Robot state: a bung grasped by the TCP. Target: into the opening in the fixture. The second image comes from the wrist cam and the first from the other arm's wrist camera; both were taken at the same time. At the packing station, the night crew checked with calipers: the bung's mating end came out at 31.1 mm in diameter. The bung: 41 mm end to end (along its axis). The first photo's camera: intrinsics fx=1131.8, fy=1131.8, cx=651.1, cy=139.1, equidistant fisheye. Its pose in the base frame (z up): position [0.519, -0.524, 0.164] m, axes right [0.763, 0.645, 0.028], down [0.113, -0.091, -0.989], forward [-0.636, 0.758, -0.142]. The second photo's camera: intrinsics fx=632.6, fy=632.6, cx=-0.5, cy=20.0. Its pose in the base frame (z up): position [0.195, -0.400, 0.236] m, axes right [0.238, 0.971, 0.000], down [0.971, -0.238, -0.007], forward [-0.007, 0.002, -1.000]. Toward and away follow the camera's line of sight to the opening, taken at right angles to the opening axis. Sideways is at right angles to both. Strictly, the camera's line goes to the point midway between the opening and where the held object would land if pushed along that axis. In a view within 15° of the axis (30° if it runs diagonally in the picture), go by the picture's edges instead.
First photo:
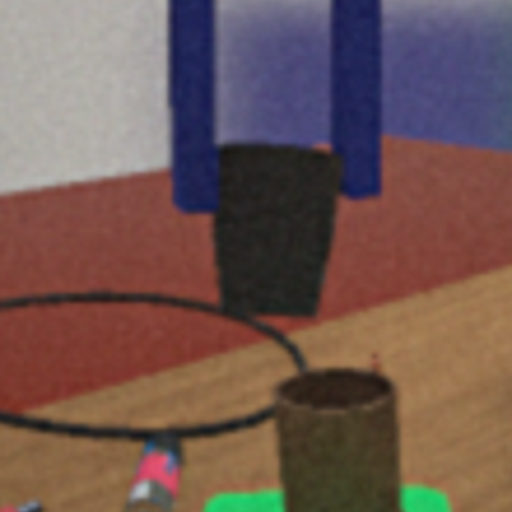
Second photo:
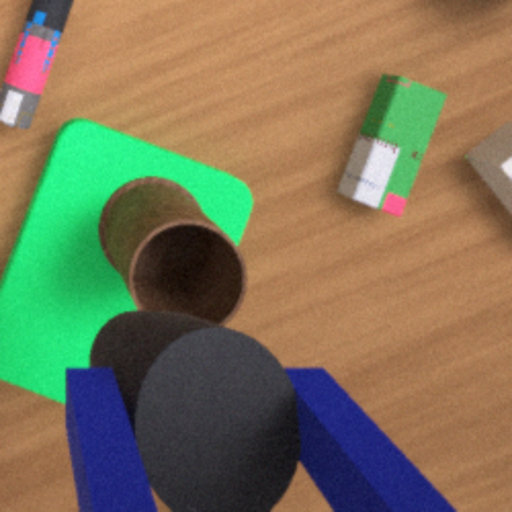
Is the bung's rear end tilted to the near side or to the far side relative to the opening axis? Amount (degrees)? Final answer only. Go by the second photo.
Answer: Near side, 7 degrees
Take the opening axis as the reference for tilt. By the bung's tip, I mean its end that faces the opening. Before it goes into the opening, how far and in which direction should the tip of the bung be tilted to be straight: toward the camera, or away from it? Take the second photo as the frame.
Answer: 7° toward the camera
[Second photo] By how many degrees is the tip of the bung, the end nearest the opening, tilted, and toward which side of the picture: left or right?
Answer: 15° to the left
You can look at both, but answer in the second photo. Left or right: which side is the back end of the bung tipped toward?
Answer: Right
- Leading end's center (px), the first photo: (268, 315)
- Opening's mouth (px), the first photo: (335, 387)
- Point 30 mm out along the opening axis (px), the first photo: (330, 280)
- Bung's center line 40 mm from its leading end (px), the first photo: (278, 154)
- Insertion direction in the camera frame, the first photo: [-0.03, 0.99, 0.14]
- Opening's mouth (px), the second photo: (188, 278)
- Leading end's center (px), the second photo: (136, 364)
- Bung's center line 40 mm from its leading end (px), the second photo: (218, 424)
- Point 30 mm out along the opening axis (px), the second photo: (225, 329)
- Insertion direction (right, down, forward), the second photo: [0.00, 0.01, 1.00]
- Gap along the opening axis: 26 mm
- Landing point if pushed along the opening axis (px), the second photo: (116, 315)
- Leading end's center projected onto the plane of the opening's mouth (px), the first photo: (275, 413)
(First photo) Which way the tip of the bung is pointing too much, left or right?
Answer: It points too much to the left.
